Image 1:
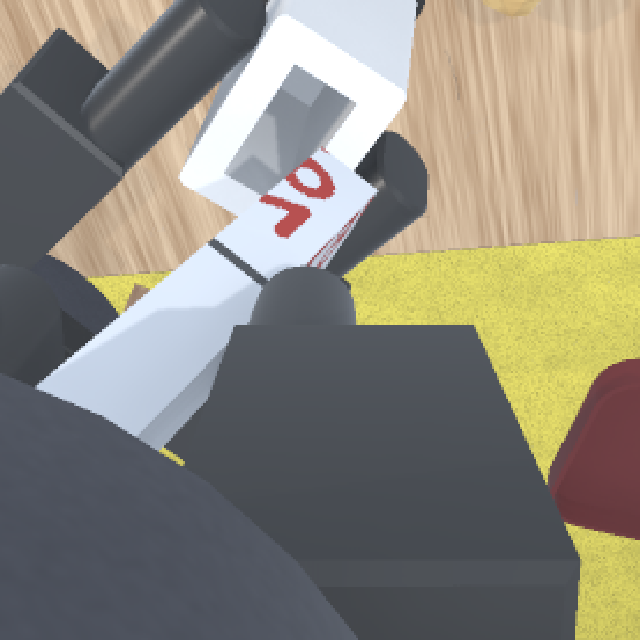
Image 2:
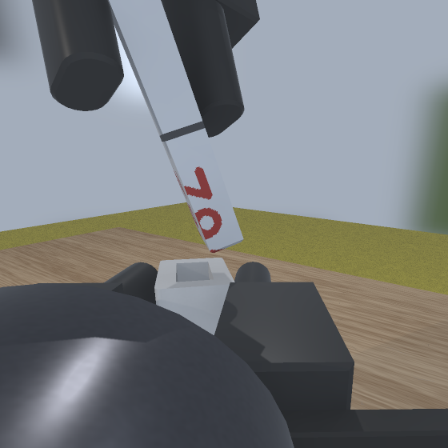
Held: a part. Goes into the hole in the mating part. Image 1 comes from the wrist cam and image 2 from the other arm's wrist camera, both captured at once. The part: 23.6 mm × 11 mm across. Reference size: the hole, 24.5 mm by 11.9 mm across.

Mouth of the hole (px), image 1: (288, 139)
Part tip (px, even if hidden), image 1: (319, 218)
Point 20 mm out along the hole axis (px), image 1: (269, 202)
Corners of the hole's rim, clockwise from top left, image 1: (294, 63), (357, 103), (282, 207), (223, 173)
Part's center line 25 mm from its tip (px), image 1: (243, 290)
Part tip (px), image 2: (220, 239)
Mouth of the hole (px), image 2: (193, 270)
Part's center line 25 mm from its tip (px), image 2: (192, 164)
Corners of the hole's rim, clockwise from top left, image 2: (176, 263), (208, 261), (213, 279), (175, 282)
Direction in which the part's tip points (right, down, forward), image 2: [0.28, 0.84, 0.46]
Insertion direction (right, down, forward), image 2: [0.00, 0.95, 0.32]
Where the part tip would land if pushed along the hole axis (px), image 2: (222, 271)
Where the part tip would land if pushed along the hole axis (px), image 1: (326, 182)

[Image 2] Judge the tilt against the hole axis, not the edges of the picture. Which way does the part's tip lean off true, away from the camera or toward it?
Away

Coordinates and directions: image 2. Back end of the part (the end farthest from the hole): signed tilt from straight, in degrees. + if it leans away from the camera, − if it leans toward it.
-7°

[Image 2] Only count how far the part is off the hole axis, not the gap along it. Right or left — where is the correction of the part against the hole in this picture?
Left

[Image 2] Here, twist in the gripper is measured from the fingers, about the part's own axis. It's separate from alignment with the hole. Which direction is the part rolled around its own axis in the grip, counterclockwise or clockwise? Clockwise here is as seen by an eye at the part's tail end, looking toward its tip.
Clockwise

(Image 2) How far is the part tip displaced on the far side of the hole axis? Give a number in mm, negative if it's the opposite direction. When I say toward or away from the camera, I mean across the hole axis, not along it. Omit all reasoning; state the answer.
-2.5

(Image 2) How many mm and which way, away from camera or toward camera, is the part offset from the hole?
2.5 mm toward the camera.

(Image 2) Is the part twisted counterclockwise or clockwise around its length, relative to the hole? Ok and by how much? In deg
4 deg counterclockwise

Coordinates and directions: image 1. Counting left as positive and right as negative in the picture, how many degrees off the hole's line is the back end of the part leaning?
19°

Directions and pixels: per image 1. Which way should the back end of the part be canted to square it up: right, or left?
It should be canted right.
